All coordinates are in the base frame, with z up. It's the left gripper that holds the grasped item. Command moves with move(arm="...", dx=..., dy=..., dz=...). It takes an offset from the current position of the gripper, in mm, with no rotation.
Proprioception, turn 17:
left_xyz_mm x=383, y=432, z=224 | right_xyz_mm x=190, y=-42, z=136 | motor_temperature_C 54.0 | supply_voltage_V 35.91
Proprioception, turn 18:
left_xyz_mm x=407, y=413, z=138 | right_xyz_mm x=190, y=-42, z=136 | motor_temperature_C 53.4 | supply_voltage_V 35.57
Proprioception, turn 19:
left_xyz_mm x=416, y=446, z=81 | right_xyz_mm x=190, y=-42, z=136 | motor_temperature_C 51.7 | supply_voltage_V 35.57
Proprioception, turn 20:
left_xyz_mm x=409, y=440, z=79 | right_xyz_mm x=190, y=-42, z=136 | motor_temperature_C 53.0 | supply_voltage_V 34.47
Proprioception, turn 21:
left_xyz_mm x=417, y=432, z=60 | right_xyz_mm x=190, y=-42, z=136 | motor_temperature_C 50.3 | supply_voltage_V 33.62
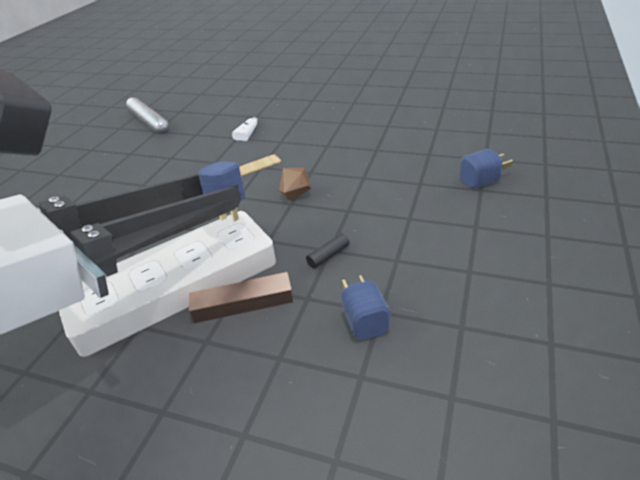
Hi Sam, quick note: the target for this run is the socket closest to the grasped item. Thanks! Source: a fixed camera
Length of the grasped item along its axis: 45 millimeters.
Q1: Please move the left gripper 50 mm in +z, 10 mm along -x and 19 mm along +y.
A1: move(arm="left", dx=-10, dy=19, dz=50)
